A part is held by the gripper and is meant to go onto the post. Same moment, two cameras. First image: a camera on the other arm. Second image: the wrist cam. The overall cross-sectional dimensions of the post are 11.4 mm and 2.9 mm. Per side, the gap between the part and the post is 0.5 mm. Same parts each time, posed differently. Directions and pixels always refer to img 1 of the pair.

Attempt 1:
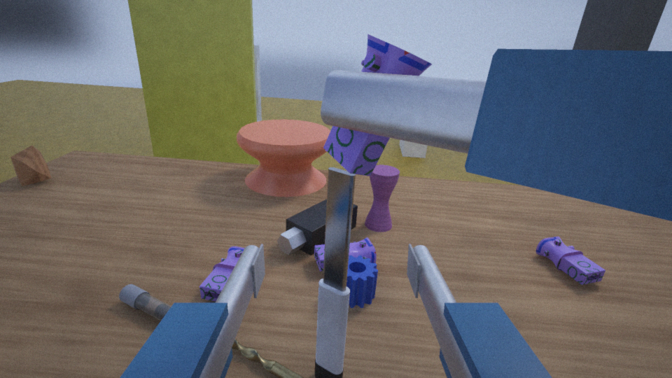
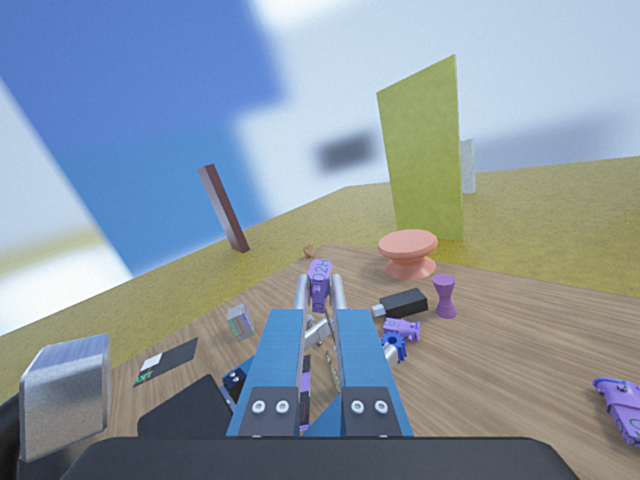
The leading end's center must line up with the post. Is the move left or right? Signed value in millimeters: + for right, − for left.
-1.3
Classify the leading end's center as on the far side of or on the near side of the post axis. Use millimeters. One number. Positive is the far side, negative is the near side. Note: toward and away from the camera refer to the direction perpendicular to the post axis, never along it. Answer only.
-4.0
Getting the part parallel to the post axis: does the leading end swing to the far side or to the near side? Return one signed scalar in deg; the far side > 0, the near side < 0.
2
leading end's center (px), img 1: (346, 161)
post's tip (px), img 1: (341, 171)
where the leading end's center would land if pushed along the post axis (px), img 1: (345, 175)

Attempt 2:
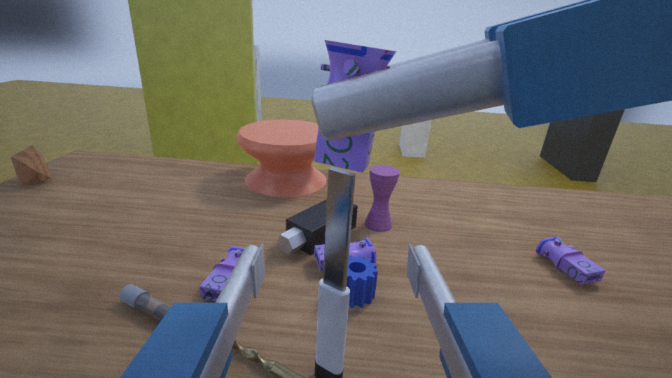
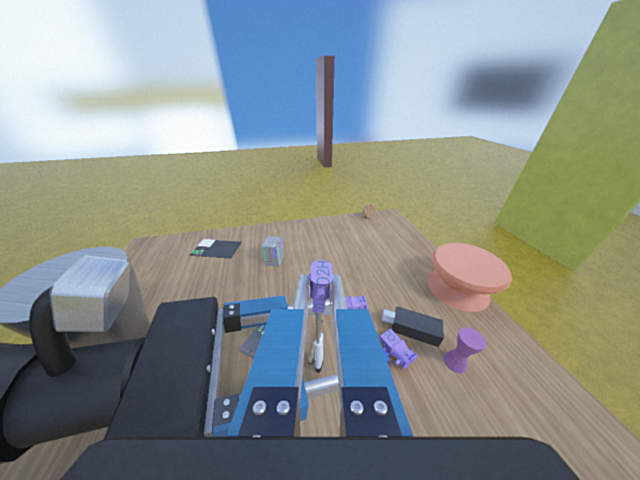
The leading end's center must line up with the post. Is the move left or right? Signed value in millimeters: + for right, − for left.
0.3
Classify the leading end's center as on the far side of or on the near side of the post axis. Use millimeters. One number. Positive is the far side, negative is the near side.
0.1
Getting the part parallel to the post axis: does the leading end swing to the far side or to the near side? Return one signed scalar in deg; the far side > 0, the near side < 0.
3
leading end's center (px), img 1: (341, 163)
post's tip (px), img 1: (341, 171)
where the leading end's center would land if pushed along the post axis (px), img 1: (341, 171)

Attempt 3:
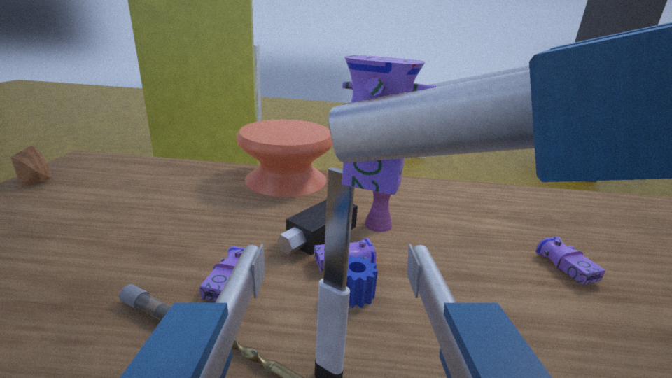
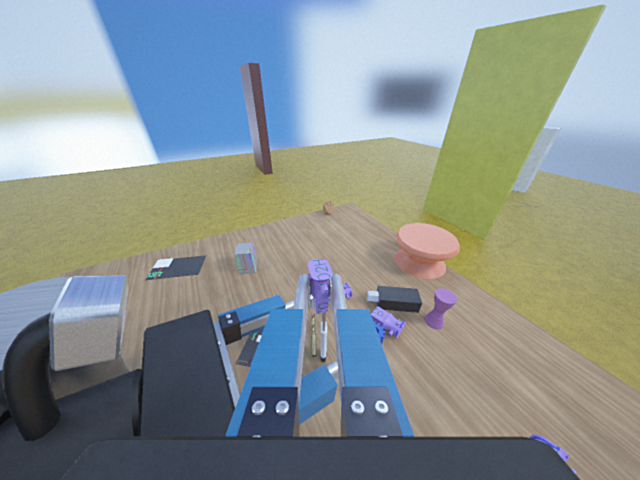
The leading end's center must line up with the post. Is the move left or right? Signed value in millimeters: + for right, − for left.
-11.0
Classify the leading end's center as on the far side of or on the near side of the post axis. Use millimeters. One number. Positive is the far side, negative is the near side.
-10.3
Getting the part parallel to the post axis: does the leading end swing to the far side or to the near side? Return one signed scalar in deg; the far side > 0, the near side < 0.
0
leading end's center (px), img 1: (371, 184)
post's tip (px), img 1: (341, 171)
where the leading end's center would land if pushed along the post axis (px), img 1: (371, 185)

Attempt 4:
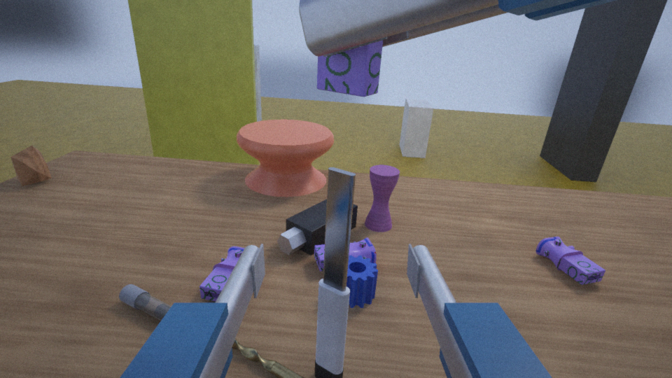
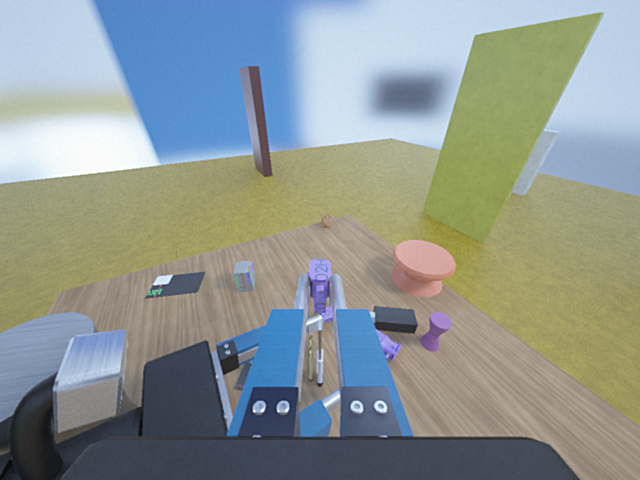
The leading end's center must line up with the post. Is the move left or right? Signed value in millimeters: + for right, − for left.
0.0
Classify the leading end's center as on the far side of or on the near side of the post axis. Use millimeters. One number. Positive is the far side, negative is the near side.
0.0
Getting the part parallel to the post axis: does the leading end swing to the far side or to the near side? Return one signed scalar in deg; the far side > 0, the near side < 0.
0
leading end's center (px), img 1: (347, 91)
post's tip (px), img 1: (341, 171)
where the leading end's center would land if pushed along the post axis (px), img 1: (341, 171)

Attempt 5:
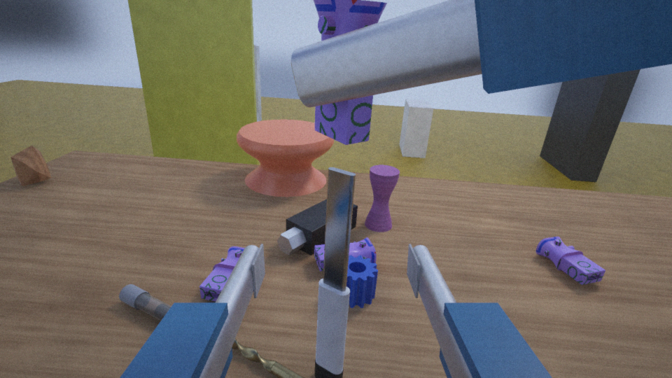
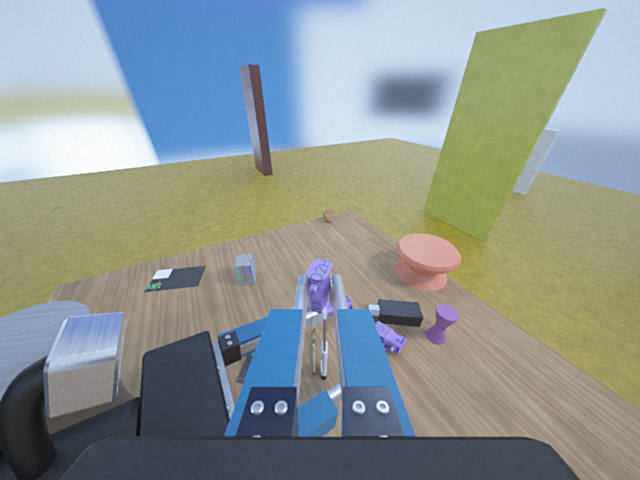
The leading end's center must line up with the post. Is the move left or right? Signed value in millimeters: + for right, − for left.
1.2
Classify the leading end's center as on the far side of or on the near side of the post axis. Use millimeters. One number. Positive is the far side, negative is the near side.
-4.7
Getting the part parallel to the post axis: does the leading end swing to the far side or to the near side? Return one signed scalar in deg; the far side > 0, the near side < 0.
0
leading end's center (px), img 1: (340, 135)
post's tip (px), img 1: (341, 171)
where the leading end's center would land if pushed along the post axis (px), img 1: (338, 176)
